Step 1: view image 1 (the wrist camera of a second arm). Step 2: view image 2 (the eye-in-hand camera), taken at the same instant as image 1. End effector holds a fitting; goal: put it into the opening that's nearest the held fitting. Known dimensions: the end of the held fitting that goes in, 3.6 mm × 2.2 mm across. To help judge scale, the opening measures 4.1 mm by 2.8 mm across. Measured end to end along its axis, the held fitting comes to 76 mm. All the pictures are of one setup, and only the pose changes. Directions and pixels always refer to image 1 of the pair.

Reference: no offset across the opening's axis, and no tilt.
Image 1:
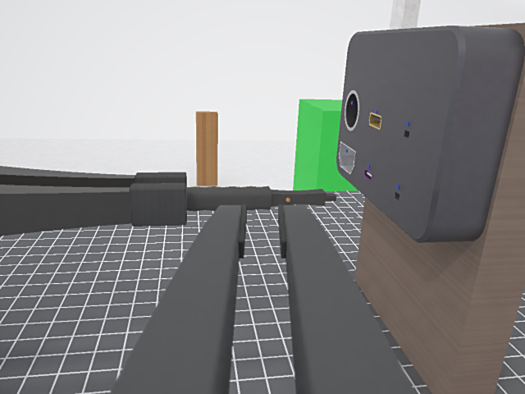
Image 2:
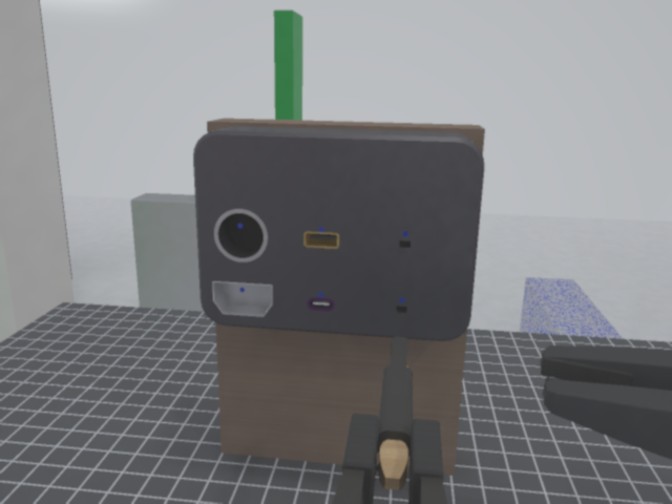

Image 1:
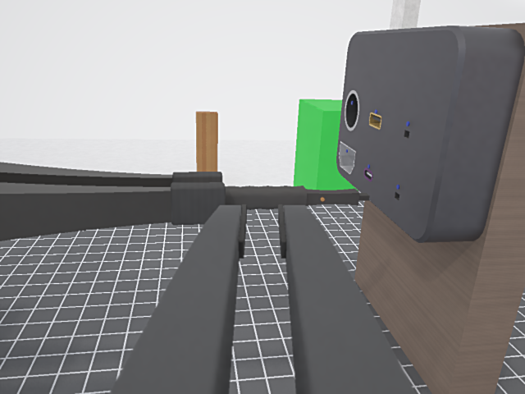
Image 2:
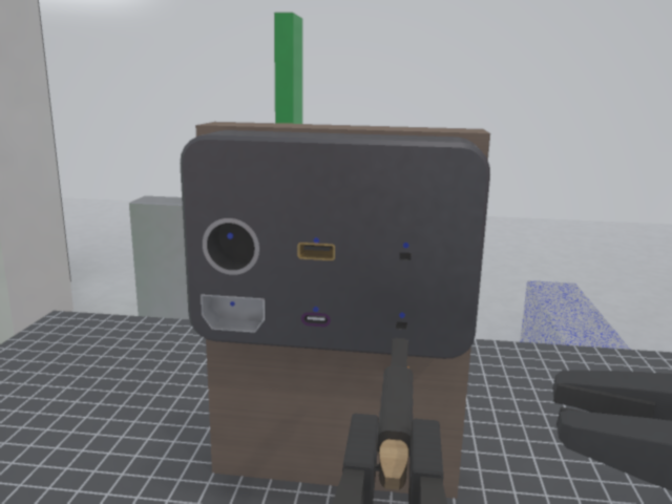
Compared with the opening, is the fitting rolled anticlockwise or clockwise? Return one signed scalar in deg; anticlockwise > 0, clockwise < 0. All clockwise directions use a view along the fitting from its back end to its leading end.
0
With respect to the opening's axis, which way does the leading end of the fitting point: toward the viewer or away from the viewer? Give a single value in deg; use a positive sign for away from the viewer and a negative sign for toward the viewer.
0
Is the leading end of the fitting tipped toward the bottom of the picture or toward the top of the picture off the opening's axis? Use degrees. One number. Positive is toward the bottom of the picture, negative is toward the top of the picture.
0
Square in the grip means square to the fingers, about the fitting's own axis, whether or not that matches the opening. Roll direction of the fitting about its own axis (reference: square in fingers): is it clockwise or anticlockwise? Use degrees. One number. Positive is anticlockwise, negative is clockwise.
0
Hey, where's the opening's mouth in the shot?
x=397, y=196

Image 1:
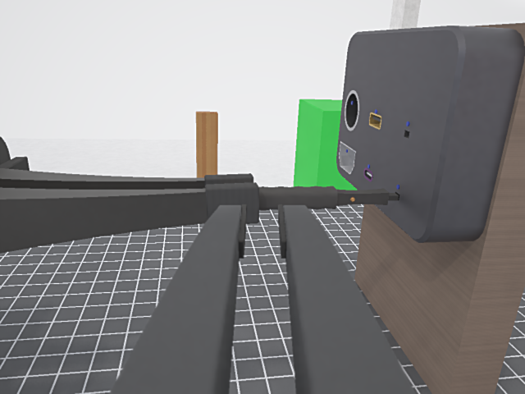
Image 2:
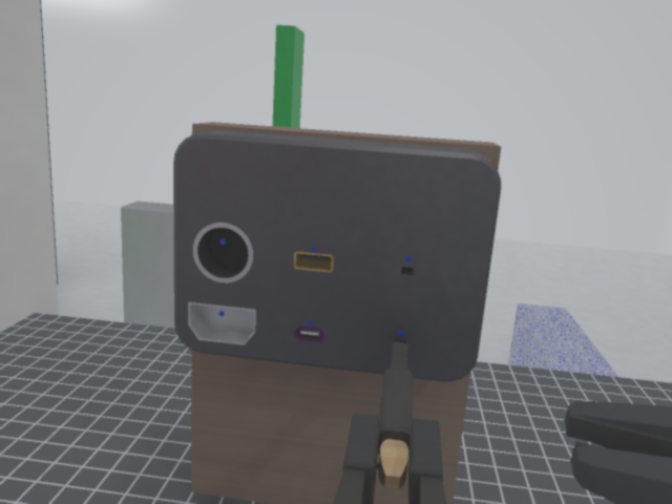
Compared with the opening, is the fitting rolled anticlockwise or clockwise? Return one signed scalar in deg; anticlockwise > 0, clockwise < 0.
0
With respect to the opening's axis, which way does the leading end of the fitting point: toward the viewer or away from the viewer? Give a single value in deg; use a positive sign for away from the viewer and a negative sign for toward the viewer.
0
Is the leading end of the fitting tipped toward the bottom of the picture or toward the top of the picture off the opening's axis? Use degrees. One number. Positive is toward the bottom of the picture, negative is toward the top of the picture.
0
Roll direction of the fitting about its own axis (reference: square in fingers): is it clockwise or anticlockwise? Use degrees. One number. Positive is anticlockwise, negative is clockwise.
-2
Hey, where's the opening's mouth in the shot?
x=397, y=196

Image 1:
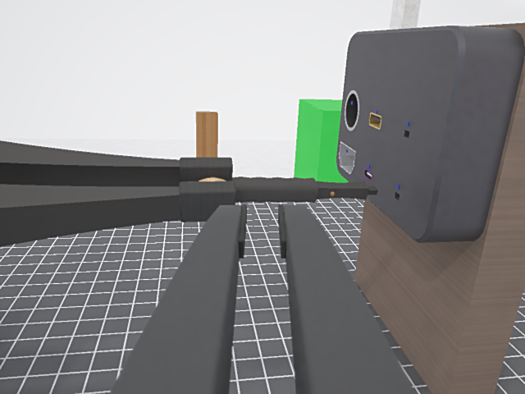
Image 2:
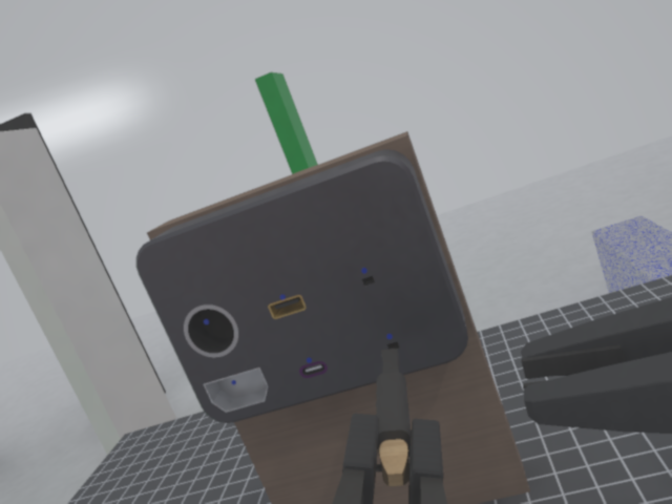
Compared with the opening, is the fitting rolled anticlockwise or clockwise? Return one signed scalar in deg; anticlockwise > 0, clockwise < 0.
-13
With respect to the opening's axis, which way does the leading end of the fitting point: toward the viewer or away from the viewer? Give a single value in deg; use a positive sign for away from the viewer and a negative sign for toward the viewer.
5
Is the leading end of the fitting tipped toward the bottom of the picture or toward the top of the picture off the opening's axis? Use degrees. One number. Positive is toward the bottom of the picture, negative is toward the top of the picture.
1
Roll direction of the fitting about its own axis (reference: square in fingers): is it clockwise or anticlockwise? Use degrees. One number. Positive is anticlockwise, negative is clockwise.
9
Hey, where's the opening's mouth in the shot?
x=397, y=196

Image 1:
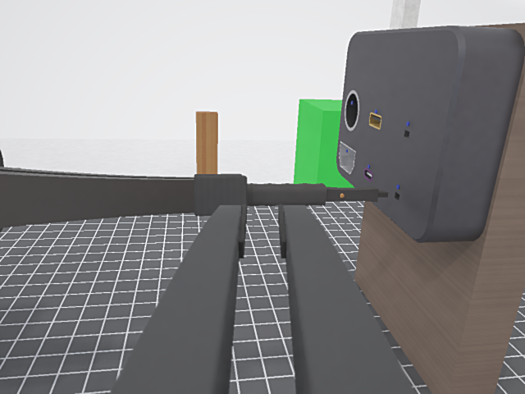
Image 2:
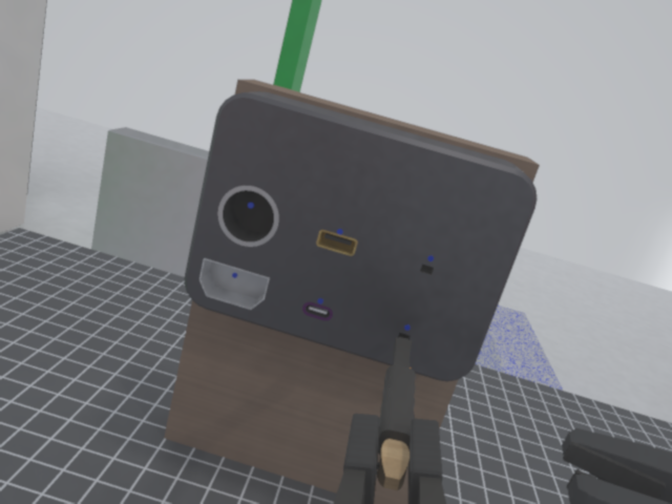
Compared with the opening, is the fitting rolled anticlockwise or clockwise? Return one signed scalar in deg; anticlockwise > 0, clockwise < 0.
6
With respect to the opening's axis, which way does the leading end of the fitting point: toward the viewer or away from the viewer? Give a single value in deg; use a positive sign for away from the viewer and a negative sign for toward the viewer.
-1
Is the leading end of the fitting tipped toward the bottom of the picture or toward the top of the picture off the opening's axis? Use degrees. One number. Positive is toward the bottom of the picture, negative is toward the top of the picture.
0
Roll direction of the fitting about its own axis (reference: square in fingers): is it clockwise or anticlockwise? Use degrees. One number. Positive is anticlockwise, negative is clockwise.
-8
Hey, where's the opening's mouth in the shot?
x=397, y=196
